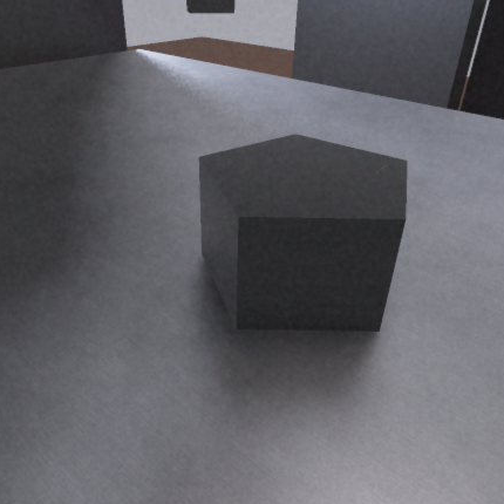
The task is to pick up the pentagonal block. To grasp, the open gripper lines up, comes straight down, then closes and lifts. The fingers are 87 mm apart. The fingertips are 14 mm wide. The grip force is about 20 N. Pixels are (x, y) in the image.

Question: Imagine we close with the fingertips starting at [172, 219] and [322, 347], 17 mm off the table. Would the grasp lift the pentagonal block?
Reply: No.
